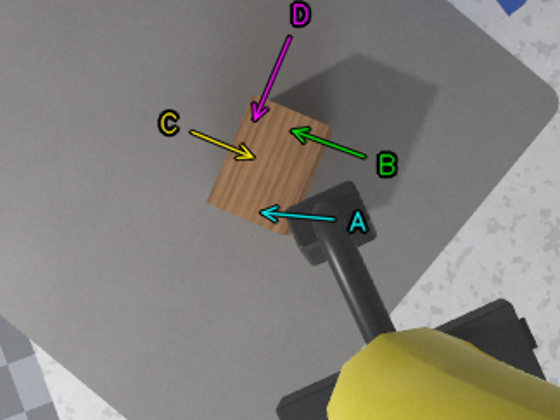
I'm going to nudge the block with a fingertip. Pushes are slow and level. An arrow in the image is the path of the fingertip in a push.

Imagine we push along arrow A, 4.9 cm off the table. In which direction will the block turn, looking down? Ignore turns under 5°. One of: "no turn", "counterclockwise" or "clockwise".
clockwise
